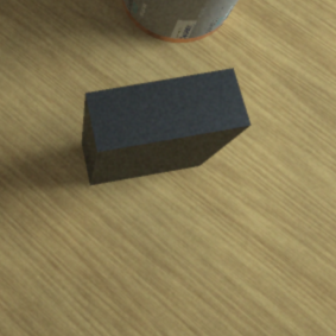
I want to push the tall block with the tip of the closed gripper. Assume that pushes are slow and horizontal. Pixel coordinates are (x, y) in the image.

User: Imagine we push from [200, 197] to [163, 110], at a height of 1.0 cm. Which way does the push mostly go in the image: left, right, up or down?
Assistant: up

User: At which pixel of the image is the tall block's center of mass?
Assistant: [151, 135]

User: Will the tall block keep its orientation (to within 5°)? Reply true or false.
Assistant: false
